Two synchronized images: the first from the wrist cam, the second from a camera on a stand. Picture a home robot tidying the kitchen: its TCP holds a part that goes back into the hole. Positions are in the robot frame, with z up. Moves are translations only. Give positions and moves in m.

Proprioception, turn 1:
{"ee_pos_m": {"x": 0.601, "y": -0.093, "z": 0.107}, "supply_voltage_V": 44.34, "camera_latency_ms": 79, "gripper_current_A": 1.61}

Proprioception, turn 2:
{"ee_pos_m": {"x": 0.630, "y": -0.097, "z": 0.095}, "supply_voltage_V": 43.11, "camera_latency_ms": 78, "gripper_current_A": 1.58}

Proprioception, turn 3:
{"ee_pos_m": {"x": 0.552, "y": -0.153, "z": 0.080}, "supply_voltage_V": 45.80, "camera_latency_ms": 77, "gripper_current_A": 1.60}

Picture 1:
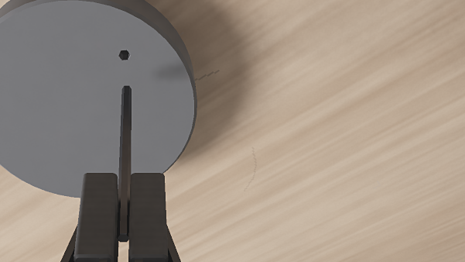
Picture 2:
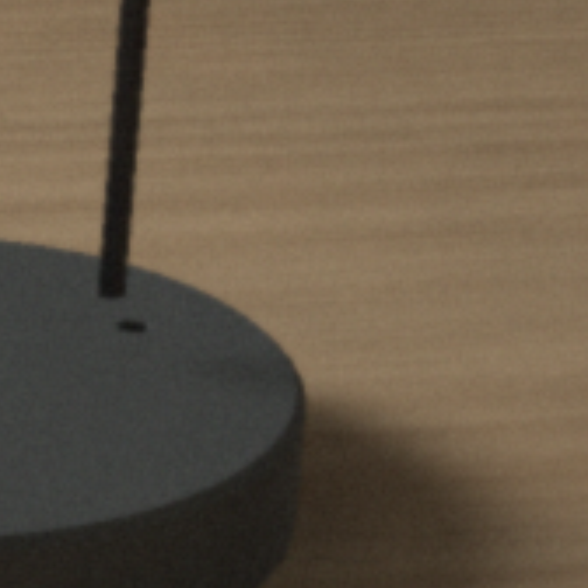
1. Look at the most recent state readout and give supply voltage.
45.80 V

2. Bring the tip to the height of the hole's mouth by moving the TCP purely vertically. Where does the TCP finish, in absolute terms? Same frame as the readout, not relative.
{"x": 0.552, "y": -0.153, "z": 0.073}
